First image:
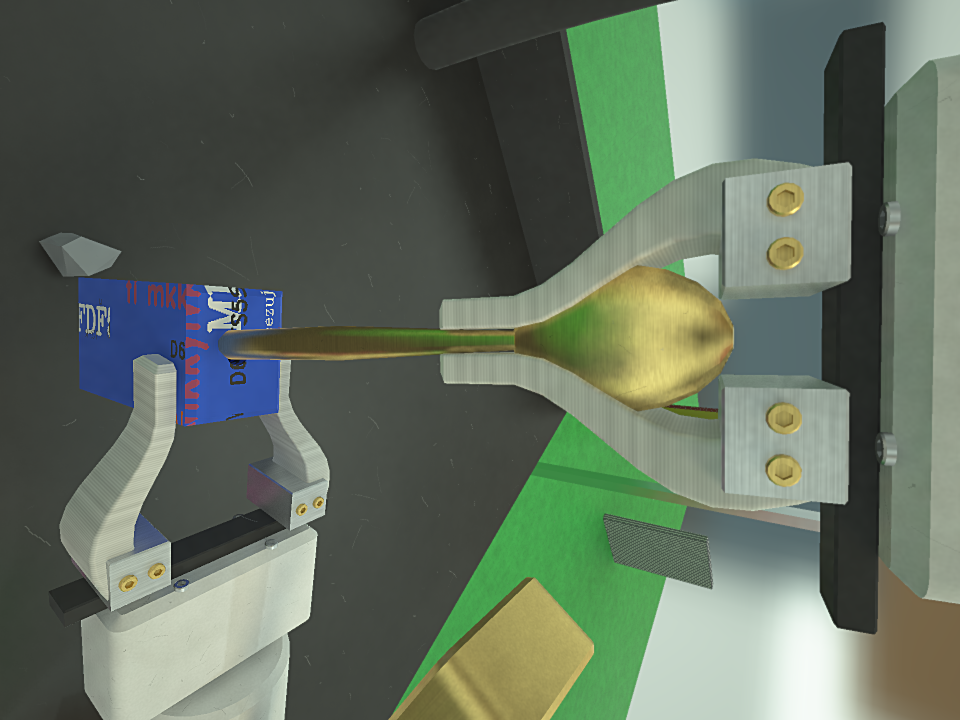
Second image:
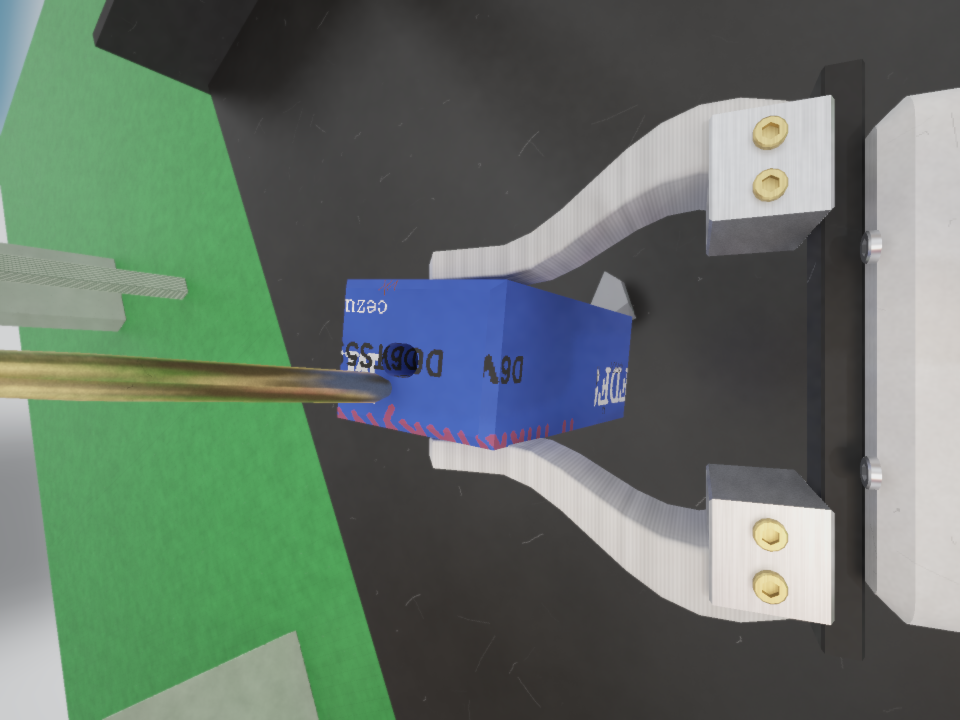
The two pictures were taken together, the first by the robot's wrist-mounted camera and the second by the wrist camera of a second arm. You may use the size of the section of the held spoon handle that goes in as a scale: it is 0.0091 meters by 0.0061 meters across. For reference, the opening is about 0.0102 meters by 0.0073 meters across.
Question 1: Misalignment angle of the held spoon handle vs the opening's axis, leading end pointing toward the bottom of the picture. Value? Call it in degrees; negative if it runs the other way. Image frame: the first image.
6
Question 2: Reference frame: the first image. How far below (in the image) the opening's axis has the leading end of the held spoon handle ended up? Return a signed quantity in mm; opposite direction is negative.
-1
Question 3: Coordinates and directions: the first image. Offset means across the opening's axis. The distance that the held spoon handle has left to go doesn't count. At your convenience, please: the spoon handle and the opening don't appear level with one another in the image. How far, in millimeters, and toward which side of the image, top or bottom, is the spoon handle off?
Toward the top, 1 mm
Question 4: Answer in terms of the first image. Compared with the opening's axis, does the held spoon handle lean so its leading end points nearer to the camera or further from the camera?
Nearer
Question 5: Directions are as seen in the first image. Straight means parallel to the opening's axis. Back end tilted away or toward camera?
away
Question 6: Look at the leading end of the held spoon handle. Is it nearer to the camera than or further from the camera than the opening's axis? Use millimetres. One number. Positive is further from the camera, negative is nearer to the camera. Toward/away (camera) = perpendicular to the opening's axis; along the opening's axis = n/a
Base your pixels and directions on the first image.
-6
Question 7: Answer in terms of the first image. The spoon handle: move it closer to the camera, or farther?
Farther
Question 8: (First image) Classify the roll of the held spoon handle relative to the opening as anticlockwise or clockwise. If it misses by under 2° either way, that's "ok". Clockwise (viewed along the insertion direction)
ok
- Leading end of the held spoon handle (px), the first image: (223, 344)
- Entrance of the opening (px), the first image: (237, 350)
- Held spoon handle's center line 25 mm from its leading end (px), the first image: (275, 344)
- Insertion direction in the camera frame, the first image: [-0.83, -0.11, 0.55]
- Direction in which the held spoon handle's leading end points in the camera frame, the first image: [-0.86, -0.01, 0.52]
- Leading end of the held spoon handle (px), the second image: (383, 387)
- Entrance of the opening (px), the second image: (399, 360)
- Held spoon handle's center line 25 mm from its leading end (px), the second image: (272, 383)
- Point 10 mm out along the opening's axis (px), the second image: (365, 359)
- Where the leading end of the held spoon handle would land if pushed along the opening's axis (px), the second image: (390, 387)
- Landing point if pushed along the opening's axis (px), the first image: (219, 344)
